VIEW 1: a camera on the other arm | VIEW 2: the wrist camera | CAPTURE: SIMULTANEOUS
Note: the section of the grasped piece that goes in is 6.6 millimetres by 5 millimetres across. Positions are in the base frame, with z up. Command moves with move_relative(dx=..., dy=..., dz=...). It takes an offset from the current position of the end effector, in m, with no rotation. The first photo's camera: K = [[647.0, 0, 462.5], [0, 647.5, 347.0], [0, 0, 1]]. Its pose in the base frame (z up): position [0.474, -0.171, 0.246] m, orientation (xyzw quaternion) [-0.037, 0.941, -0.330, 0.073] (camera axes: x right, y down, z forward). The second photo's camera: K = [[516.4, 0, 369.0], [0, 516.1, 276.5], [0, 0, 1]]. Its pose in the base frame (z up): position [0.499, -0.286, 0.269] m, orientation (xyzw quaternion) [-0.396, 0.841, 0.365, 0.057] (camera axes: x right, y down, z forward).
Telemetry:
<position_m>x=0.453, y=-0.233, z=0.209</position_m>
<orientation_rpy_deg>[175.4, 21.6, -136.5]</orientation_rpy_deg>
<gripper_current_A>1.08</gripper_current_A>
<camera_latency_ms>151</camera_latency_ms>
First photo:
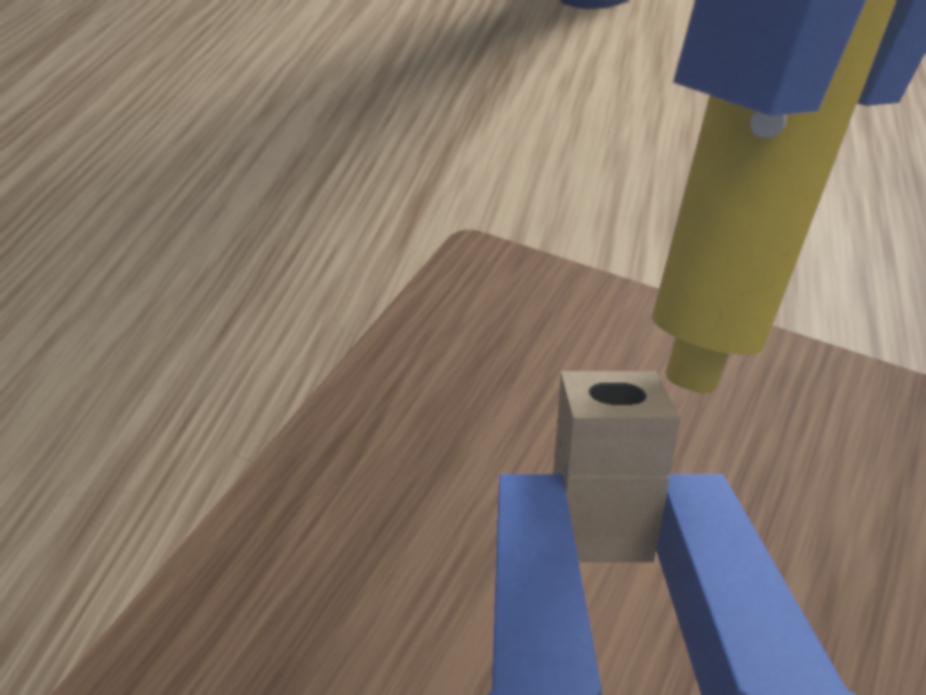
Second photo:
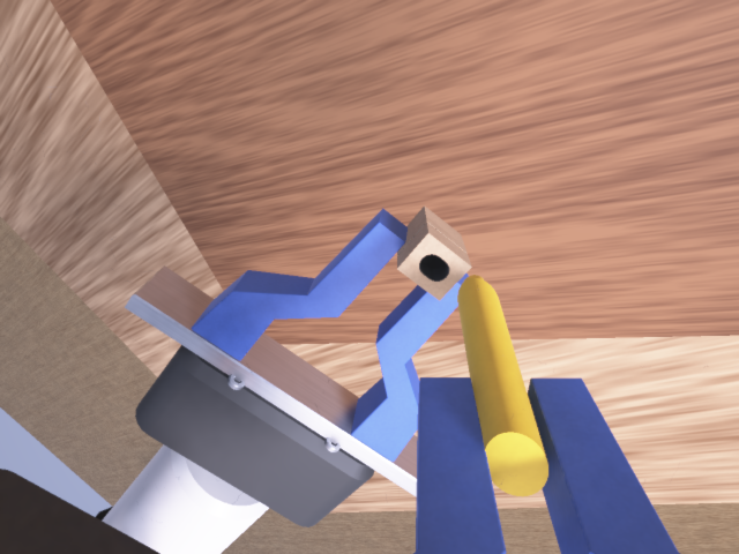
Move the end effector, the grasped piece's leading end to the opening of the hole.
move_relative(dx=0.009, dy=0.004, dz=0.002)
